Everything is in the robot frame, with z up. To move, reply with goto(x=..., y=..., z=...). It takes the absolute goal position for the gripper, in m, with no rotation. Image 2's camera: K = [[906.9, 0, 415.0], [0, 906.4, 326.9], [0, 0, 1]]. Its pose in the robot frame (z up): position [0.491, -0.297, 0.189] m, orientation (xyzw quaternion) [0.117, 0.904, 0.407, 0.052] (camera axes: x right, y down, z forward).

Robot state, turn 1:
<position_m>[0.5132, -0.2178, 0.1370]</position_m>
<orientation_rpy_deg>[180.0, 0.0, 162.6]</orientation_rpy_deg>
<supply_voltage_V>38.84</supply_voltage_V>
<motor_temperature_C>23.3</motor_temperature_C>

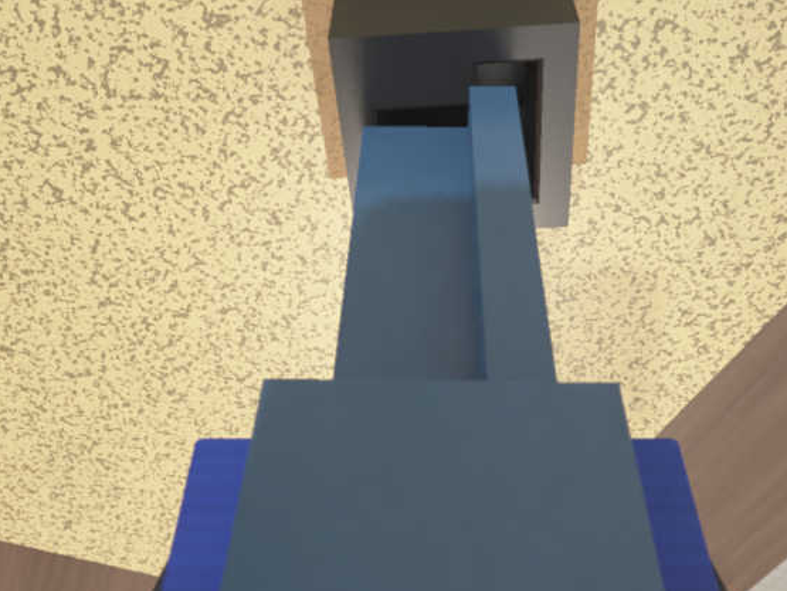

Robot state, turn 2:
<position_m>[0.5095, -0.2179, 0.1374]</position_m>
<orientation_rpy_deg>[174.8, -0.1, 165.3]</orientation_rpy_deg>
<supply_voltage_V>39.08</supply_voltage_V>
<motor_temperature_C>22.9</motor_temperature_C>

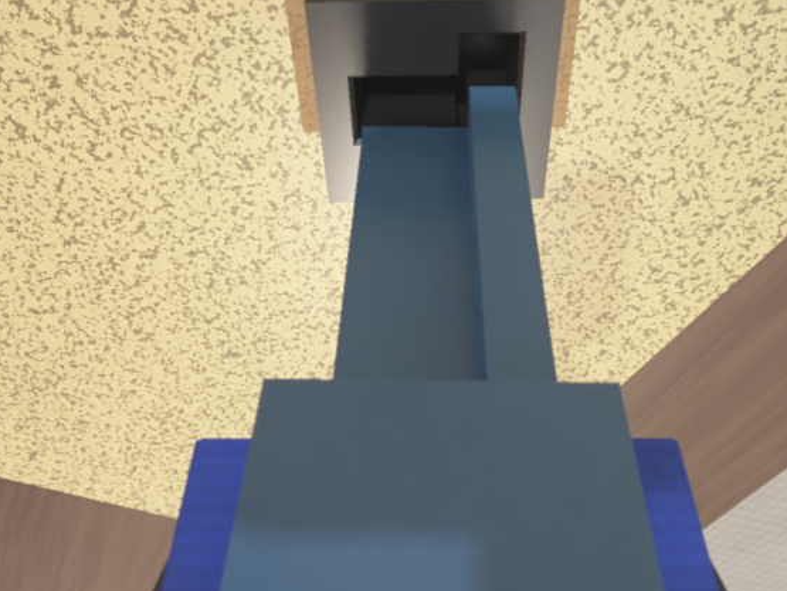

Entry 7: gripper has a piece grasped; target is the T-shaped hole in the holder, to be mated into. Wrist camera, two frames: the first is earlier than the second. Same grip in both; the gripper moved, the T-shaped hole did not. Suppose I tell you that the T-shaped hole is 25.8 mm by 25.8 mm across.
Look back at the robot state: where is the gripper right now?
[0.5095, -0.2179, 0.1374]
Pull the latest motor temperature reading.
22.9 C
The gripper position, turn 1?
[0.5132, -0.2178, 0.1370]
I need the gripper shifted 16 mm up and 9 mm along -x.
goto(x=0.5005, y=-0.2179, z=0.1534)
